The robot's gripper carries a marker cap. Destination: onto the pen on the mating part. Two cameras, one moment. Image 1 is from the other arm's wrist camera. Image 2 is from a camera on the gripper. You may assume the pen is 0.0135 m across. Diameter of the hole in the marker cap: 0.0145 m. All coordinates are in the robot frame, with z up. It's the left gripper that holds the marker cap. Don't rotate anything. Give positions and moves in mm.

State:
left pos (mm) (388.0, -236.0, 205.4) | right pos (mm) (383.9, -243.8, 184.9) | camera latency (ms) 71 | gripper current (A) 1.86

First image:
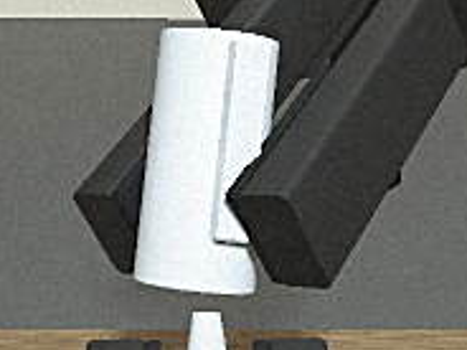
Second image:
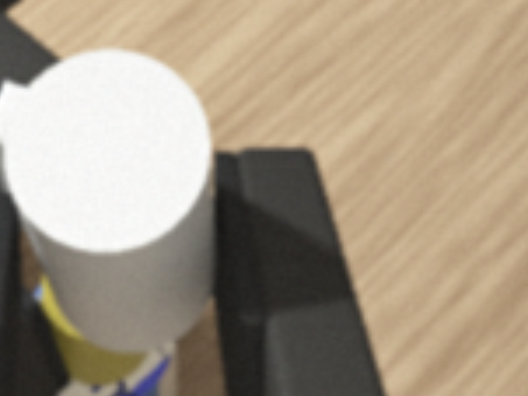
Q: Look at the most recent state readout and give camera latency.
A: 71 ms
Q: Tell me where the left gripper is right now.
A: (388.0, -236.0, 205.4)
